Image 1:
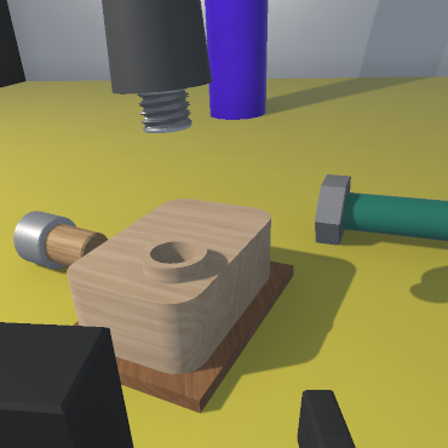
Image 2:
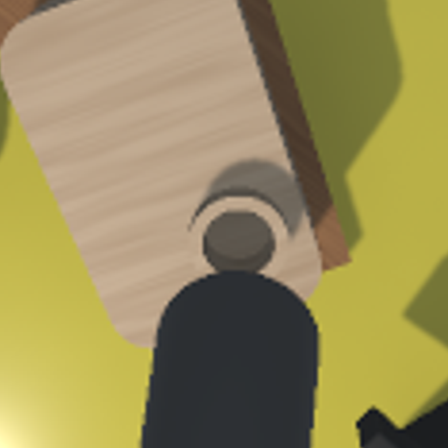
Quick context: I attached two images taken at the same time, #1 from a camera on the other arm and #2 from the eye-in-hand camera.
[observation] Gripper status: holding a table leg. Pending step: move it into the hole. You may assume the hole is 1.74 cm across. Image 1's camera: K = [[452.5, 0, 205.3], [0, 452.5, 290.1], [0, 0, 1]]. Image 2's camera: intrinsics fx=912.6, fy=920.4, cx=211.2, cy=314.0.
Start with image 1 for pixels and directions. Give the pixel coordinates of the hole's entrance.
[174, 252]
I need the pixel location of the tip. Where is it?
[167, 128]
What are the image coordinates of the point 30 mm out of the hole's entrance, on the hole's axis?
[166, 170]
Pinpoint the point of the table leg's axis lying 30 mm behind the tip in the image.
[153, 17]
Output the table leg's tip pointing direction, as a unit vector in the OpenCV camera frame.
[0.09, 0.87, 0.49]
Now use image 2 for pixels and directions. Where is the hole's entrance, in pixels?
[238, 244]
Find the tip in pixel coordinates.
[241, 317]
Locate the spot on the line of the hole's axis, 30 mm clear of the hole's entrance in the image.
[240, 299]
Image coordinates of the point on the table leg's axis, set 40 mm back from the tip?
[227, 432]
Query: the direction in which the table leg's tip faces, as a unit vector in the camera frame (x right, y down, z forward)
[0.08, -0.44, 0.89]
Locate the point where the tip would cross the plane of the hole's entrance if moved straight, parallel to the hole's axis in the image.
[238, 235]
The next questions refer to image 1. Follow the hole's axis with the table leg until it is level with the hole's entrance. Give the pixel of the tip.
[178, 249]
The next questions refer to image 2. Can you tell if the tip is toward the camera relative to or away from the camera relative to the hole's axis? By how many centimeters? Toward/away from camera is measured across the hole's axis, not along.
toward, 0.22 cm
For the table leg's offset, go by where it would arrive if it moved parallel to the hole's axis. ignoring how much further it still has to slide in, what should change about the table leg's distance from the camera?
make it farther
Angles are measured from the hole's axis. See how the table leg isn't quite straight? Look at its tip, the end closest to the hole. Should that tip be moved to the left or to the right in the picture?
Left
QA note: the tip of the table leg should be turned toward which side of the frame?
Left
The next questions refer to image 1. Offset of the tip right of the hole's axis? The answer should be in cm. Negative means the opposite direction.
0.17
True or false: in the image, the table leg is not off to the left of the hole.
True
